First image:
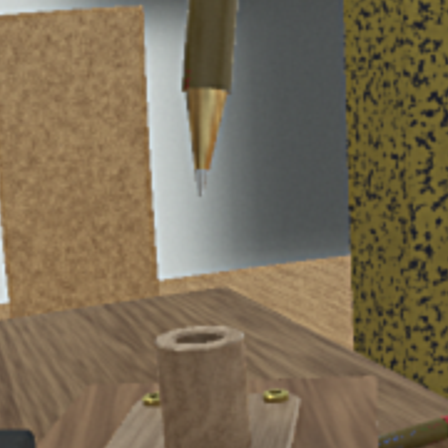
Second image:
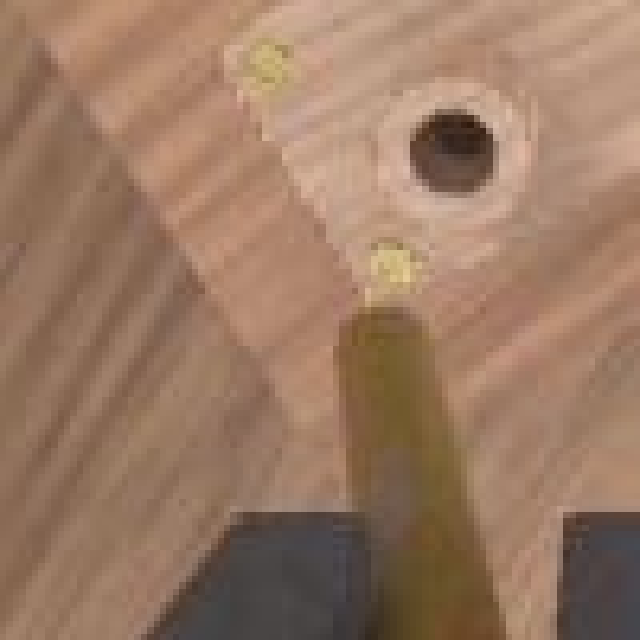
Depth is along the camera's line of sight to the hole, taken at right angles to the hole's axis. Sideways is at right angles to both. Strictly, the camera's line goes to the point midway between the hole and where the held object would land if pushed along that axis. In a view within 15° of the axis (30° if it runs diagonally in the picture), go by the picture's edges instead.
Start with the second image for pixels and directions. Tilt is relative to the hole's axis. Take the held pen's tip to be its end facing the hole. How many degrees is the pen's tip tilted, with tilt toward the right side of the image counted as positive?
-9°
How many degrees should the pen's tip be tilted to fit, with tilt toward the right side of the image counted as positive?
9°
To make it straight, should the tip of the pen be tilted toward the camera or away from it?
The tip should be tilted 5° toward the camera.
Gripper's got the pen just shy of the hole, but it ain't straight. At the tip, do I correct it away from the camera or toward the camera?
Toward
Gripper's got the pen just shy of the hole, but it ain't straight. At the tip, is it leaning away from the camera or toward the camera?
Away
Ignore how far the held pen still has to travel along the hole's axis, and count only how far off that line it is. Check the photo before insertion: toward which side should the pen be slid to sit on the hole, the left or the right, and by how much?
The right, 2.4 mm
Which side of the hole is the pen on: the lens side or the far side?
the far side
